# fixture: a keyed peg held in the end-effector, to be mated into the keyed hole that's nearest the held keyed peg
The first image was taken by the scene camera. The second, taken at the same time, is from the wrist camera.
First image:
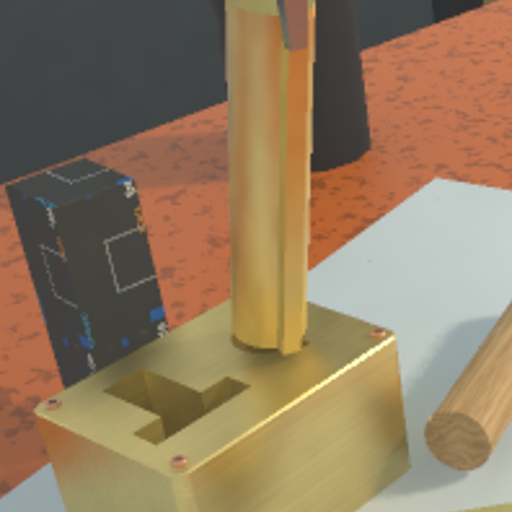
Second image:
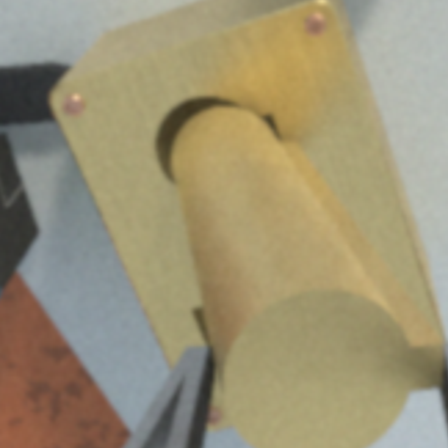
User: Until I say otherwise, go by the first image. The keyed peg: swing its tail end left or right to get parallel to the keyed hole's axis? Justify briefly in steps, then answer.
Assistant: Tip at (268, 326)
50 mm back along its center line: (269, 194)
If it were straight, that would be at (243, 185)
The difference has a component of 23.8 px right
At about 3.28 px/mm, that's 23.8 / 3.28 = 7.3 mm
Its tail end leans asin(7.3 / 50) = 8° that way, so its tip points left
So: left
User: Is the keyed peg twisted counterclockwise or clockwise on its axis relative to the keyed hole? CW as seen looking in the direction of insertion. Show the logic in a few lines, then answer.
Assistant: Across its tip, its midline runs from (235, 335) to (301, 317)
Matched to the keyed hole, that would run from (242, 341) to (294, 312)
So it's rolled about 18° clockwise
So: clockwise
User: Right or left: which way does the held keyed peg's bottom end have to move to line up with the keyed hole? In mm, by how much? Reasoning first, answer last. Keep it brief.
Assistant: Tip at (268, 326), keyed hole at (268, 334)
Gap along the axis ≈ 5.2 mm
Pushed straight in, it lands at (271, 339)
Its miss has a component of 2.1 px right
Scale that way ≈ 3.02 px/mm
Offset = 2.1 / 3.02 = 0.7 mm
So: 0.7 mm left
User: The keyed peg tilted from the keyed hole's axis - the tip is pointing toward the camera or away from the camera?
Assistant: away
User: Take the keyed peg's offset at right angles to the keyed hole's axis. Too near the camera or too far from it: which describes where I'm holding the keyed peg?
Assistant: Too near the camera.
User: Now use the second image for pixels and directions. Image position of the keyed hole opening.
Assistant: (209, 148)
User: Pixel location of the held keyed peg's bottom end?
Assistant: (225, 159)
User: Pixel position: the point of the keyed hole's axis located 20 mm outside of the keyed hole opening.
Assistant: (200, 178)
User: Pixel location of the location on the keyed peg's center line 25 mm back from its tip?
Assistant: (238, 189)
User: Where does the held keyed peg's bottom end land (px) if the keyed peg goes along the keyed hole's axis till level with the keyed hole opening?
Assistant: (227, 151)
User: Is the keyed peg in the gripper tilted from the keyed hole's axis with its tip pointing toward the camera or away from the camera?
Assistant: away
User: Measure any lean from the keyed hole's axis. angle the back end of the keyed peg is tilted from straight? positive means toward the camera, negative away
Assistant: +8°
